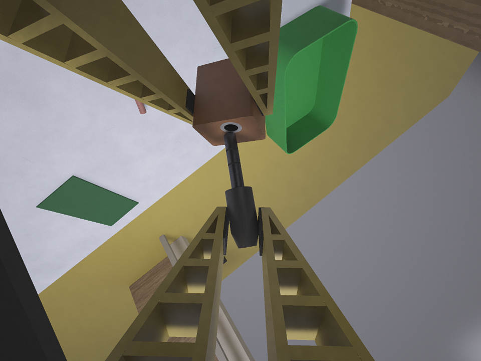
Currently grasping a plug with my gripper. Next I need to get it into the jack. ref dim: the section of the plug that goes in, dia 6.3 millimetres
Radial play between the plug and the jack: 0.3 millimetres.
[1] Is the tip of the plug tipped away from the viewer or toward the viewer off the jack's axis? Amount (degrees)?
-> Toward, 1°

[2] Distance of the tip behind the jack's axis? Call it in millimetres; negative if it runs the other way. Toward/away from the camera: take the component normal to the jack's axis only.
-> 5.5

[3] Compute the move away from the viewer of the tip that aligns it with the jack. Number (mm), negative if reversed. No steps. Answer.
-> -5.5

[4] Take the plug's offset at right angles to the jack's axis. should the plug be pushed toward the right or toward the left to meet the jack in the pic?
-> toward the right

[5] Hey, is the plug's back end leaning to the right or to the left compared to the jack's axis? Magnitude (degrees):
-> Right, 10°

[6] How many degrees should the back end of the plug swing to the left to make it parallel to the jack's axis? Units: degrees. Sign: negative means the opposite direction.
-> 10
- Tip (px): (229, 133)
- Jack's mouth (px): (231, 127)
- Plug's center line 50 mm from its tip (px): (245, 231)
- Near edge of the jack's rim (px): (231, 124)
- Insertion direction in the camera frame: [0.02, -0.96, 0.27]
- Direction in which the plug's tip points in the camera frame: [-0.16, -0.96, 0.24]

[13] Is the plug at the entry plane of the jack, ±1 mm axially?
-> Yes
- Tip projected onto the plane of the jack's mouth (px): (229, 132)
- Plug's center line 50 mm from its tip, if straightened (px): (225, 232)
